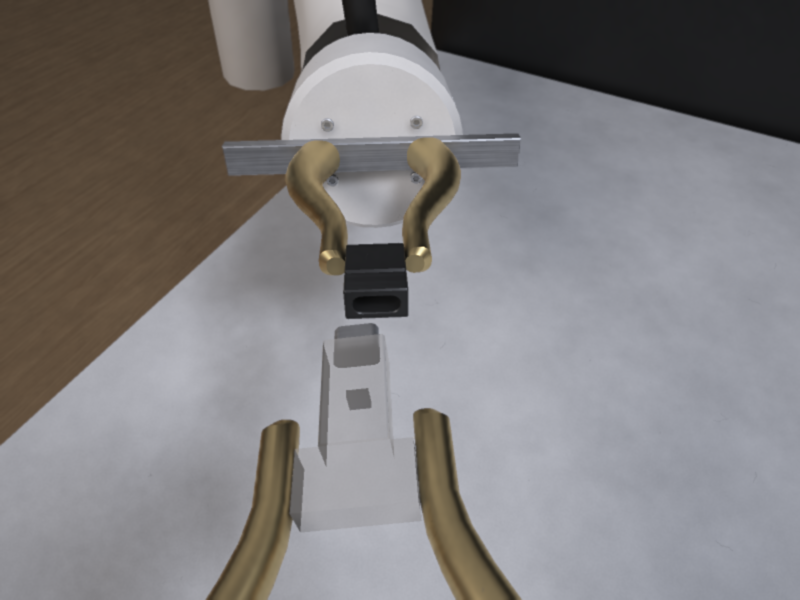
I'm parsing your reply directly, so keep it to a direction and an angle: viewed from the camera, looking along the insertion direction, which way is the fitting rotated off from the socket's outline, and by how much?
counterclockwise 5°

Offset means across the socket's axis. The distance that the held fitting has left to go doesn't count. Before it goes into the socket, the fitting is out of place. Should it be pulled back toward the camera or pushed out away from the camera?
Pulled back

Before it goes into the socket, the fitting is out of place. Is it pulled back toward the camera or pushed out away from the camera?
Pushed out

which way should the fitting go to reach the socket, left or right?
right

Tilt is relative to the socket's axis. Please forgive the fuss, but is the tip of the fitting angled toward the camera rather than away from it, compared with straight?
Yes
